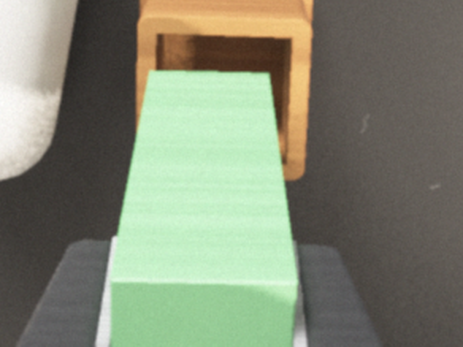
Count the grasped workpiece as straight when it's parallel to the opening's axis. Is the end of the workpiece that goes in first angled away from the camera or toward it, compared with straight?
toward
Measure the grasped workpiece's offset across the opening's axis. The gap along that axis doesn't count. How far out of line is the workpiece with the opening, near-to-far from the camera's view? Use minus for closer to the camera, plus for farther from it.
+4.3 mm
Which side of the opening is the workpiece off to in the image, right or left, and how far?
Left, 2.6 mm
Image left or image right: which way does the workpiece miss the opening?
Image left
